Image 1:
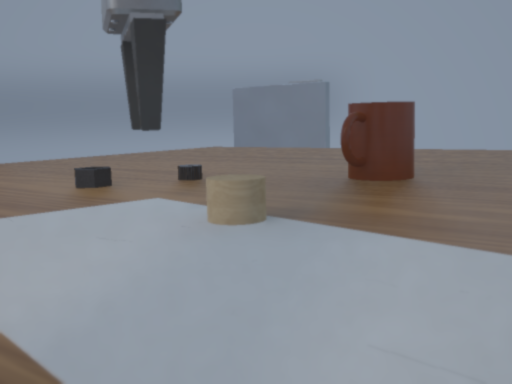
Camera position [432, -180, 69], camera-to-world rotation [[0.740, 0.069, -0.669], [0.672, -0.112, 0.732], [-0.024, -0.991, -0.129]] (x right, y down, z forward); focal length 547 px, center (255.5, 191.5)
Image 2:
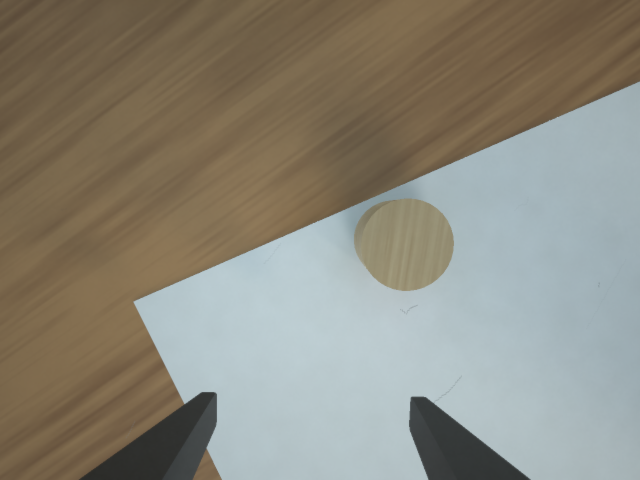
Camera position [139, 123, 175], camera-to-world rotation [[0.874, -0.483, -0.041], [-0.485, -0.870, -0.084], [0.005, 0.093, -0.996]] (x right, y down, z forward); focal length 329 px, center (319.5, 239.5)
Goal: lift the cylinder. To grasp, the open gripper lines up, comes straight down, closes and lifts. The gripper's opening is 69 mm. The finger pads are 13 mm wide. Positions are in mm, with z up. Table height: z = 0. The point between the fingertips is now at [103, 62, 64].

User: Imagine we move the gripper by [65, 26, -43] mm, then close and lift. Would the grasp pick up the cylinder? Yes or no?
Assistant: Yes

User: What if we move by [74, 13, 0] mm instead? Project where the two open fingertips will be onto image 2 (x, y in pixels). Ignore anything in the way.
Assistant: [383, 277] and [582, 282]

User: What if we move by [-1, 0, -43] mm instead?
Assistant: [241, 356] and [383, 359]

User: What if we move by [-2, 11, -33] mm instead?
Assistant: [222, 347] and [374, 350]

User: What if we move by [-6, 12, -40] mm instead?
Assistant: [218, 343] and [363, 346]

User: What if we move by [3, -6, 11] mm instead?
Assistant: [222, 438] and [433, 442]

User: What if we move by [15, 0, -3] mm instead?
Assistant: [255, 383] and [443, 387]

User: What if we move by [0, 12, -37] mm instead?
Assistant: [228, 338] and [375, 341]

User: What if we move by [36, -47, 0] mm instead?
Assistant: [368, 469] and [556, 473]
